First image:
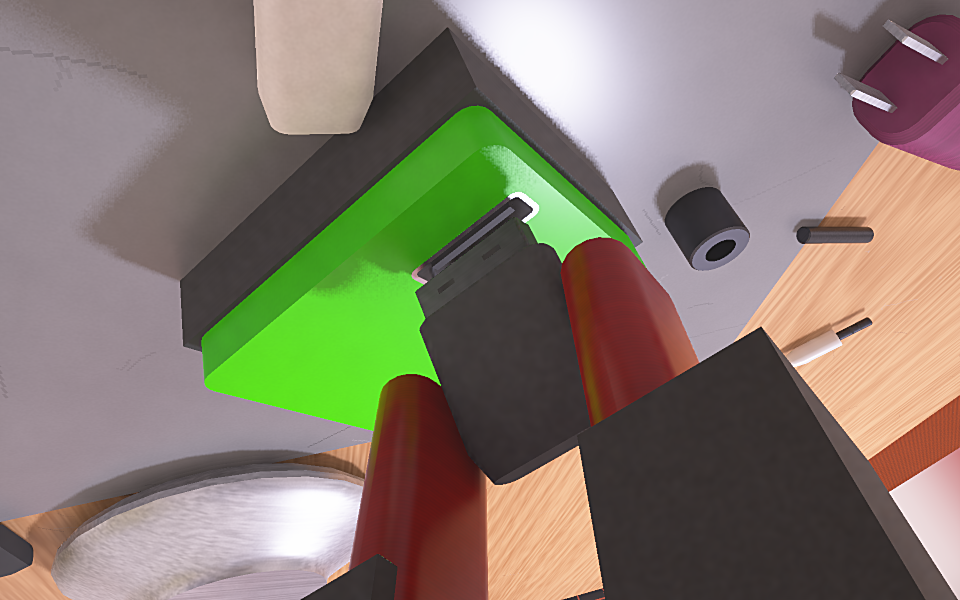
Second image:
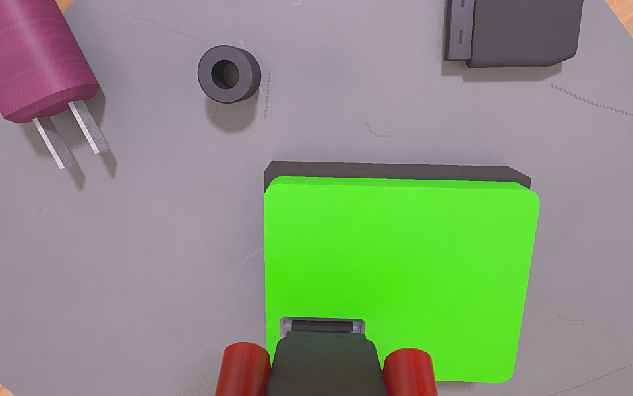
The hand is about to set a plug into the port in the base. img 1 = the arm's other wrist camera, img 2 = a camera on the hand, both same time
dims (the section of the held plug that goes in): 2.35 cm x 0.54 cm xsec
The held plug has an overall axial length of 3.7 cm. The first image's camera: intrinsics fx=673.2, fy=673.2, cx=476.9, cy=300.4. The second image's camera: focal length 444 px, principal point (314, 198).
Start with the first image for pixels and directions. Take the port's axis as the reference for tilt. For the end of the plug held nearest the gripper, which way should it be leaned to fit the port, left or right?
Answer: left
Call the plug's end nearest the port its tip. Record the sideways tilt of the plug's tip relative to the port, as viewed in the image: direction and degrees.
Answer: Left, 3°
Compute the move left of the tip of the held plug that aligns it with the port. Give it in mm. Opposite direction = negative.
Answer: -2
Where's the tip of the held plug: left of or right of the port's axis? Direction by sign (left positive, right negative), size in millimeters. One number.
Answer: 2
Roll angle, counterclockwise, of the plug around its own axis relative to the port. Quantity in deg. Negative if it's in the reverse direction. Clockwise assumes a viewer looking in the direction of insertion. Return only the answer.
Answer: 0
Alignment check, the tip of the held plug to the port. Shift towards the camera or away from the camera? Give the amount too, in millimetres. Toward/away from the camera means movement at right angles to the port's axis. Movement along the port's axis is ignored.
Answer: away, 1 mm
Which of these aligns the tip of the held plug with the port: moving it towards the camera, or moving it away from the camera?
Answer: away
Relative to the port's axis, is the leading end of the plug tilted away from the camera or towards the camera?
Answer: towards
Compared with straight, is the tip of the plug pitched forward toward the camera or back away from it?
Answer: The tip is pitched forward toward the camera.
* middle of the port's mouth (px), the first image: (474, 242)
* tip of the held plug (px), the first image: (470, 258)
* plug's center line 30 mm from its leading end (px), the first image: (538, 408)
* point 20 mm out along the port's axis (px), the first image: (508, 330)
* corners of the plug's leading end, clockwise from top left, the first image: (413, 291), (514, 215), (529, 224), (431, 297)
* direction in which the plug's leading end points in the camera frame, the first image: [-0.37, -0.82, 0.45]
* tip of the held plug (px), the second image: (325, 340)
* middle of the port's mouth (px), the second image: (322, 329)
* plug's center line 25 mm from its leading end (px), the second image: (326, 385)
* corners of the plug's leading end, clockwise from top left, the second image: (286, 331), (365, 333), (365, 350), (286, 348)
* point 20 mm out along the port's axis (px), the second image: (320, 371)
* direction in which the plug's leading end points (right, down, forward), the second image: [0.02, -0.12, 0.99]
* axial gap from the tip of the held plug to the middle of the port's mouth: 4 mm
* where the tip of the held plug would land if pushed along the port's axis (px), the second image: (325, 333)
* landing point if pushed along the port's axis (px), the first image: (464, 243)
